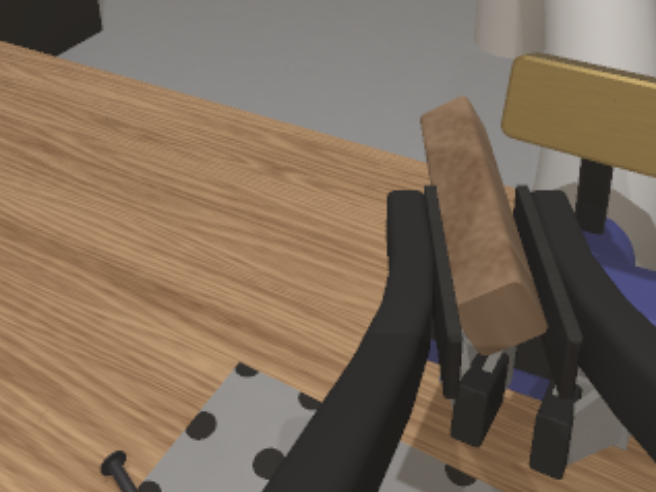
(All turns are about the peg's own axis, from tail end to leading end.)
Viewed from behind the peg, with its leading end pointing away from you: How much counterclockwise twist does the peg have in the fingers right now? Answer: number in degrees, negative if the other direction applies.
+30
